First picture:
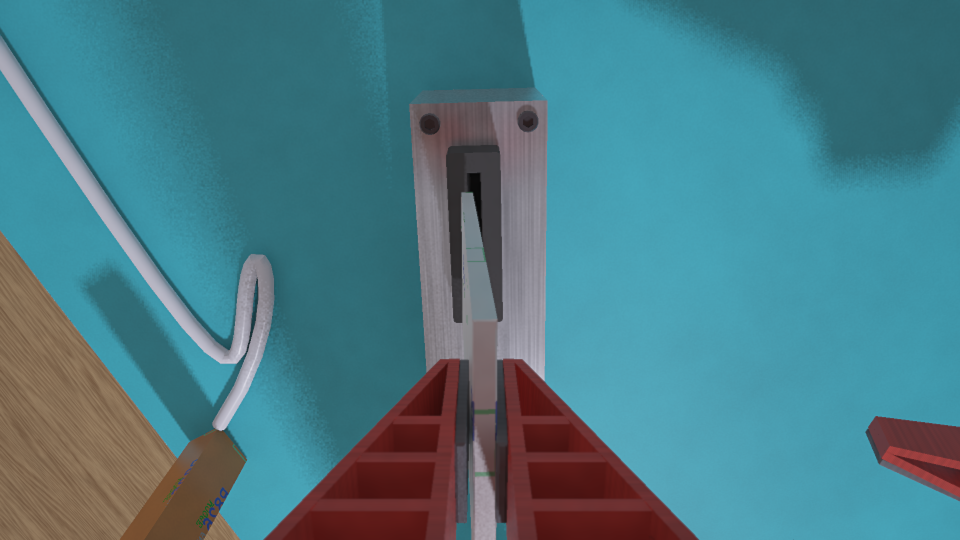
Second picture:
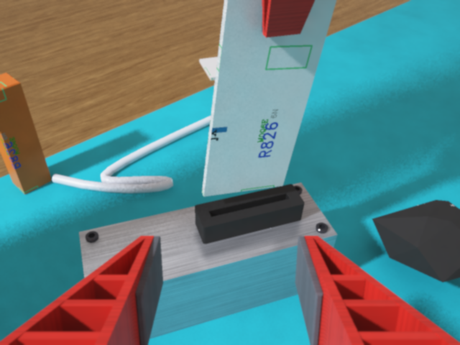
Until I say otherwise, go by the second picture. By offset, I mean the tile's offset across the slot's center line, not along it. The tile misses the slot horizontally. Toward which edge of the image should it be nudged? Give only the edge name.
right
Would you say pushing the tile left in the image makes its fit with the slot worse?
Yes
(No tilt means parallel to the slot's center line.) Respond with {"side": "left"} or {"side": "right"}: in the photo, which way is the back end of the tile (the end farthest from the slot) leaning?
{"side": "right"}
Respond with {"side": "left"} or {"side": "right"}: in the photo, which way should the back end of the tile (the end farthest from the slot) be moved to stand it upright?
{"side": "left"}
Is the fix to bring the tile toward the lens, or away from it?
Toward the lens, 1 mm.
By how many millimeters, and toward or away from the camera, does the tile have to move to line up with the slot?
1 mm toward the camera.
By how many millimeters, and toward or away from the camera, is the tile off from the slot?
1 mm away from the camera.
